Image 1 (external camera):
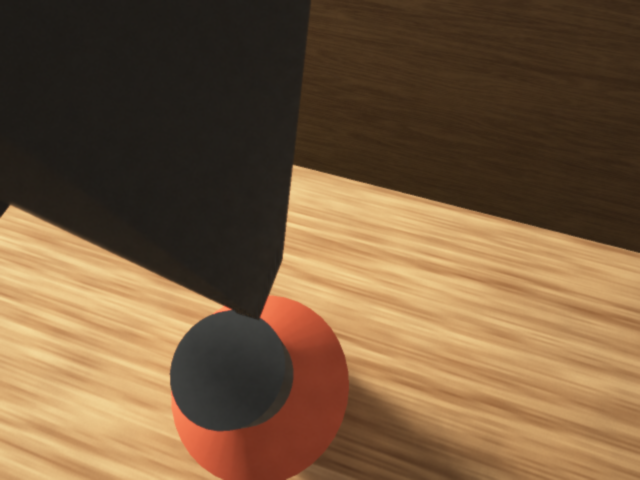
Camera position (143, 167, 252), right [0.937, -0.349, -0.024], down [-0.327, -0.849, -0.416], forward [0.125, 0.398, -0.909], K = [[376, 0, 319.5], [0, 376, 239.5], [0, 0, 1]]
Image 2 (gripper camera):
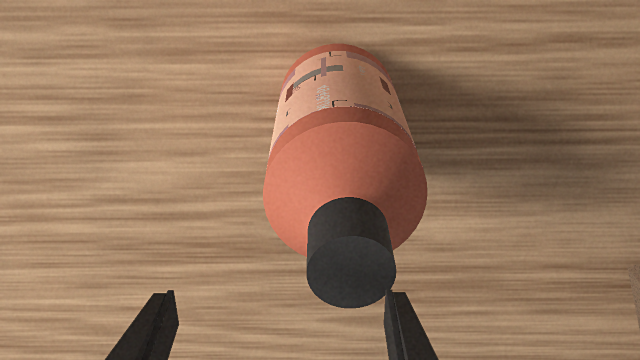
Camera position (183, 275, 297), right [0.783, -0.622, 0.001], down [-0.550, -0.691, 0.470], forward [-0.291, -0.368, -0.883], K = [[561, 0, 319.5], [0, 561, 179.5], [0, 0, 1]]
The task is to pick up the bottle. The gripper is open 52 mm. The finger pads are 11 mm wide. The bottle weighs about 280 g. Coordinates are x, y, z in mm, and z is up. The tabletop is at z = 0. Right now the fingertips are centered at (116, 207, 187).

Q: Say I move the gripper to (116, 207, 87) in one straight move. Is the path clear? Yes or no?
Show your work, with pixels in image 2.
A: Path of the gripper's tip: (280, 306) to (295, 142)
Height above the table: 187 mm to 87 mm
After 31 mm, a finger hits the bottle at (374, 251).
Answer: No
